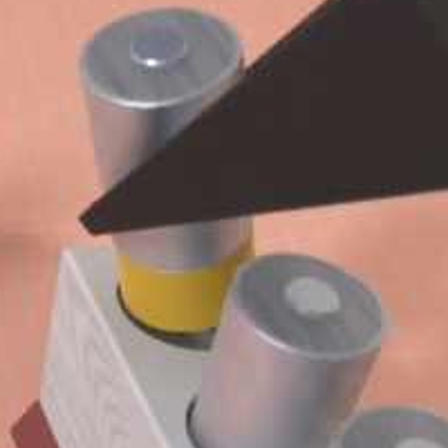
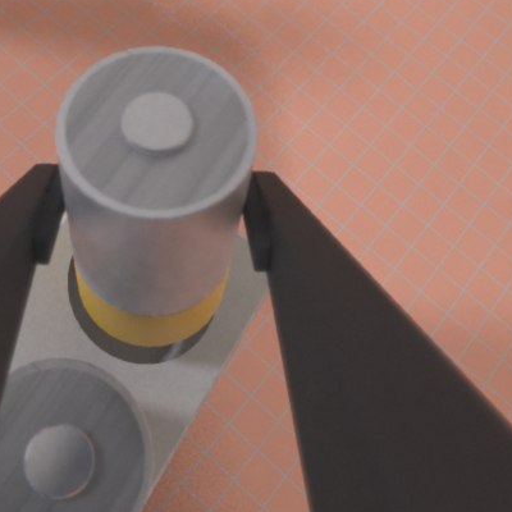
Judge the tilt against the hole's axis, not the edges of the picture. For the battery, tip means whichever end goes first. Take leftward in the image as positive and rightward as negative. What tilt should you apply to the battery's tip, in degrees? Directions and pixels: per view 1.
16°

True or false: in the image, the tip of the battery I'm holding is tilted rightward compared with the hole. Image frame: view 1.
True

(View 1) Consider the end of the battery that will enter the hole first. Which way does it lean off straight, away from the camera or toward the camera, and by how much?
Away from the camera, 10°

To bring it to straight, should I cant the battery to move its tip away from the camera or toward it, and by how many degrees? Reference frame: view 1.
Tip toward the camera, 10°

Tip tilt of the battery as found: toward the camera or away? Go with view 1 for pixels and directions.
As found, the tip is tilted 10° away from the camera.

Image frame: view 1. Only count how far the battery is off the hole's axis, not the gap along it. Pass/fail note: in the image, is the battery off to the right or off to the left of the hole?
Off to the left

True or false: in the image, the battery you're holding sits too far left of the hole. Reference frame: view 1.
True
